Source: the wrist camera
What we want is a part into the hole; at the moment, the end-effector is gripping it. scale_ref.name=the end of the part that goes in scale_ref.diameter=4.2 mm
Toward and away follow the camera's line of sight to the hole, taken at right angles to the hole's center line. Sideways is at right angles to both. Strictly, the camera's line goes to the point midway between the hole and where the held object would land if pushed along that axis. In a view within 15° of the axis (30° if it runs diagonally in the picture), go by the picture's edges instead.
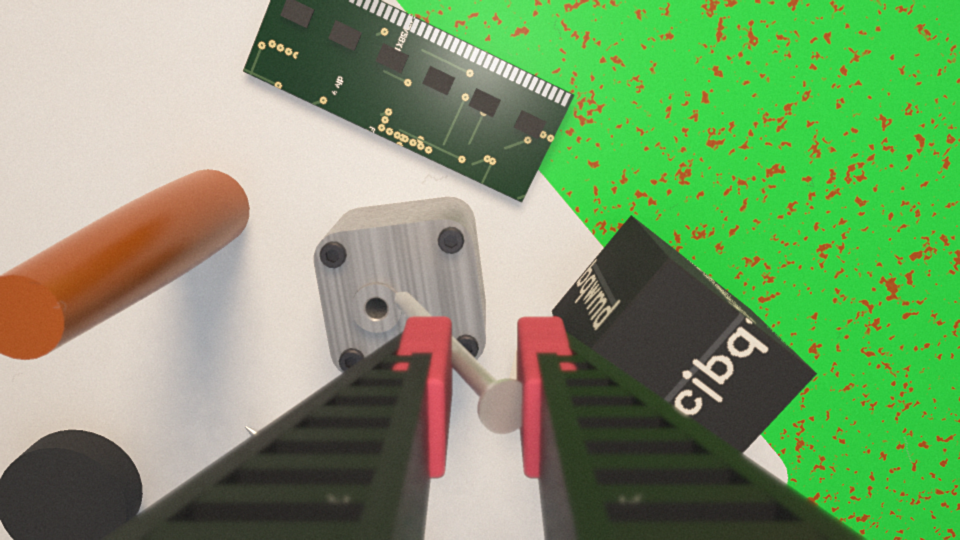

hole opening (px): x=376, y=308
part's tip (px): x=396, y=293
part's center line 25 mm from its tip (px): x=425, y=323
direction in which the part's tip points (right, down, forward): [-0.34, -0.23, 0.91]
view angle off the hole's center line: 19 degrees
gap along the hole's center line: 11.6 mm
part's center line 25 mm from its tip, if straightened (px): x=384, y=326
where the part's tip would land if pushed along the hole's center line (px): x=401, y=280

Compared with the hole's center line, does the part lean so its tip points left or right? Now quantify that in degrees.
18 degrees left

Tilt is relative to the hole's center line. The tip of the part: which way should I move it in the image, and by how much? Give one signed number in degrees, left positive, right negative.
-18°

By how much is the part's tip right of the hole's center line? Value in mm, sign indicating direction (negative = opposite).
3.3

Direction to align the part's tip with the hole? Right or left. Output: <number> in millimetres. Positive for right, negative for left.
-3.3

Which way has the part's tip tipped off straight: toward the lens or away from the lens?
Away from the lens, by 8°.

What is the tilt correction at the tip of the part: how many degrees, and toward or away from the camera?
8° toward the camera

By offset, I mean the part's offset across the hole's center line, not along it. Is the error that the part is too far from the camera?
No
